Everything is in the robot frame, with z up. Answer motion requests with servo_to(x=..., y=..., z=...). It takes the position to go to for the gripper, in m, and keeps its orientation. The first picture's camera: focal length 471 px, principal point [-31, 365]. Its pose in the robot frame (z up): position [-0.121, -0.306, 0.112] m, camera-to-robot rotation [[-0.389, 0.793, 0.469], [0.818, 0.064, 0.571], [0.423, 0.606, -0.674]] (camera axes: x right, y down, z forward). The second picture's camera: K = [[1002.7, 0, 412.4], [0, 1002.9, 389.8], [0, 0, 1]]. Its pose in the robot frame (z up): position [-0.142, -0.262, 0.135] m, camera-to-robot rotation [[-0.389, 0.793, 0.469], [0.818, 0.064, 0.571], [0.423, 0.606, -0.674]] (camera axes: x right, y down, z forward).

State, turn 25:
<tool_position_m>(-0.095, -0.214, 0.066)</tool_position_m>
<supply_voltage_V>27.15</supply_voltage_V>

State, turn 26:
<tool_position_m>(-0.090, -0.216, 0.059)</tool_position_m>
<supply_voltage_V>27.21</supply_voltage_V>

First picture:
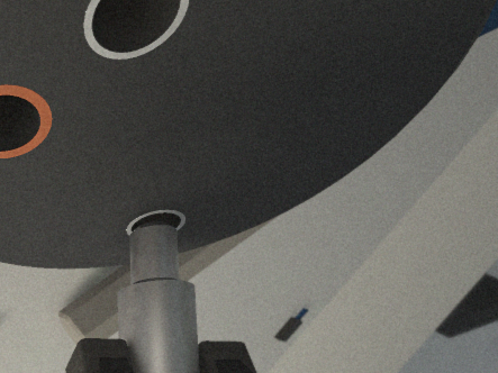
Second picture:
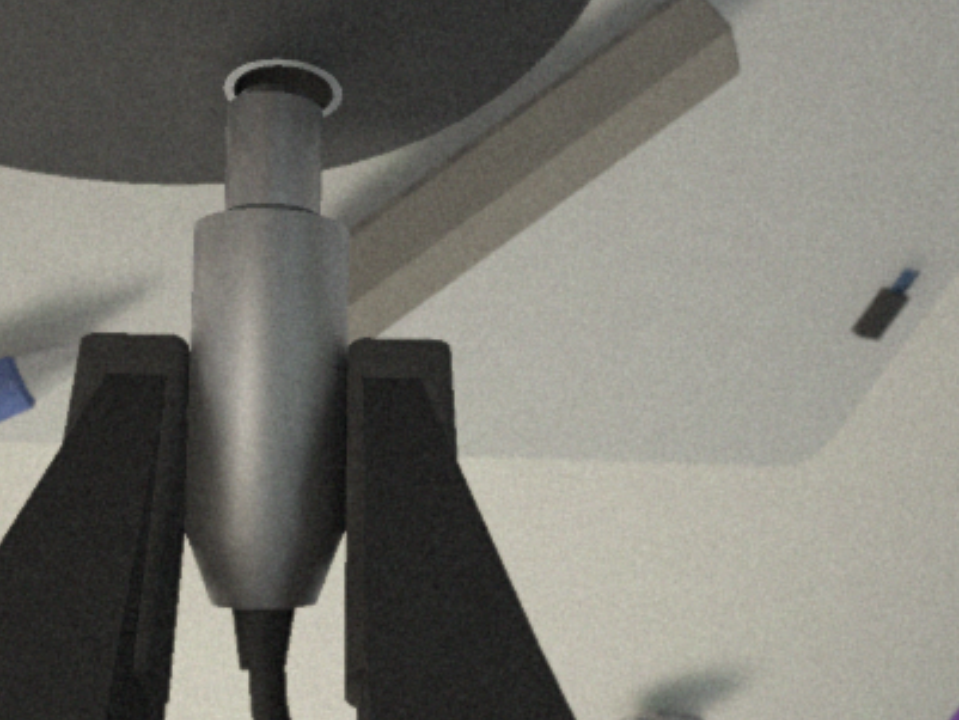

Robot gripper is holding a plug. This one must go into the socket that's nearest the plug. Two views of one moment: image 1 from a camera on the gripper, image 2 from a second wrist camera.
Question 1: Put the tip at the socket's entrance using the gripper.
servo_to(x=-0.091, y=-0.215, z=0.059)

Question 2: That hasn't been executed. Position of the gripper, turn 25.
(-0.095, -0.214, 0.066)
